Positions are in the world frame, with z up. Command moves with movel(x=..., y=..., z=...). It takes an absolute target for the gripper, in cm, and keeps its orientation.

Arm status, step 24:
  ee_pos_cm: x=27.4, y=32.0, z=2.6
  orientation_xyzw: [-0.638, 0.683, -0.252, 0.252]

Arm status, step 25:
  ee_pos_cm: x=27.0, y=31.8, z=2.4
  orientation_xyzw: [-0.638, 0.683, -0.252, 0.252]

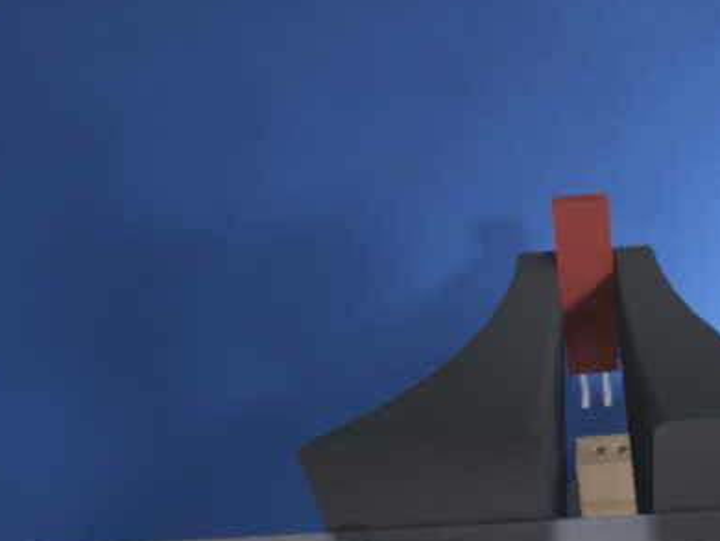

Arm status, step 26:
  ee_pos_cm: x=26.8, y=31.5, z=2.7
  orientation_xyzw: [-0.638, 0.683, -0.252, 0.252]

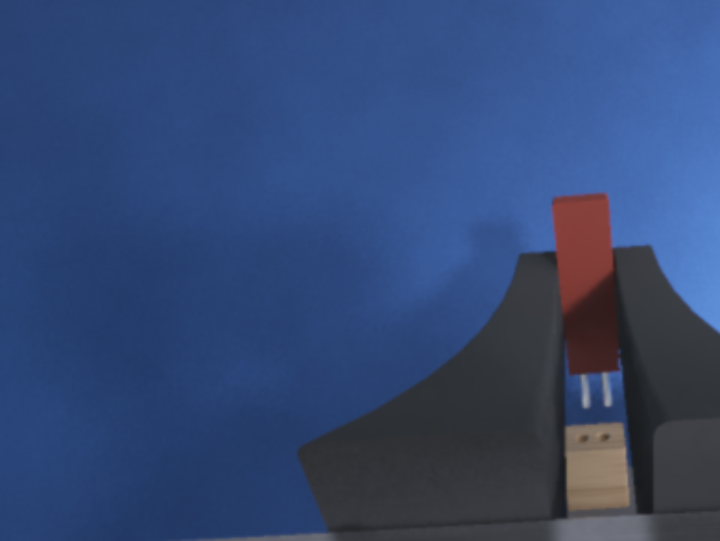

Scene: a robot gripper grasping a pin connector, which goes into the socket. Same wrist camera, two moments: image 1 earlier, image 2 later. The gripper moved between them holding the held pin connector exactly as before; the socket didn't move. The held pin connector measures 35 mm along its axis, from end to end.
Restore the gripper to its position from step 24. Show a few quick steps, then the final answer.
Now at x=26.8, y=31.5, z=2.7
Move by x=0.6, y=0.5, z=-0.1
x: 26.8 + 0.6 = 27.4
y: 31.5 + 0.5 = 32.0
z: 2.7 - 0.1 = 2.6
Answer: movel(x=27.4, y=32.0, z=2.6)

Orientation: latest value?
[-0.638, 0.683, -0.252, 0.252]
